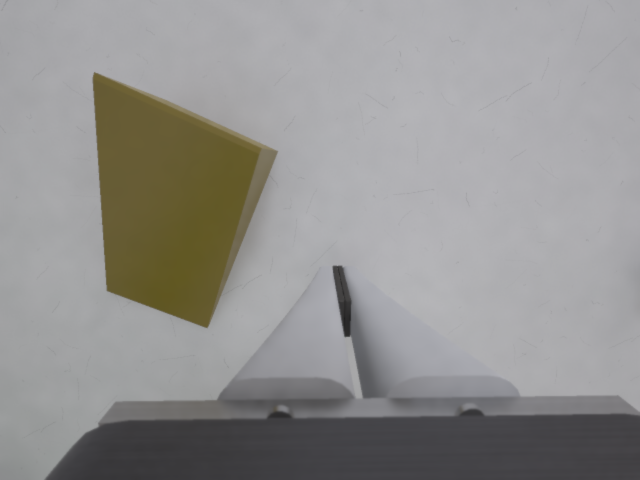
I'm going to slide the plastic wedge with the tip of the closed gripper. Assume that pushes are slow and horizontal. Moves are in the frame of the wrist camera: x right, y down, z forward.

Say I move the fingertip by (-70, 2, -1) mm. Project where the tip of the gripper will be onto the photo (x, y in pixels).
(190, 284)

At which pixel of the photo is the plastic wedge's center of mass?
(185, 201)

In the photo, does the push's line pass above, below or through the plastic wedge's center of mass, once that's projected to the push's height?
Below it

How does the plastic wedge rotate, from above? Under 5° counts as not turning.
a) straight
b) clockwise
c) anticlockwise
b
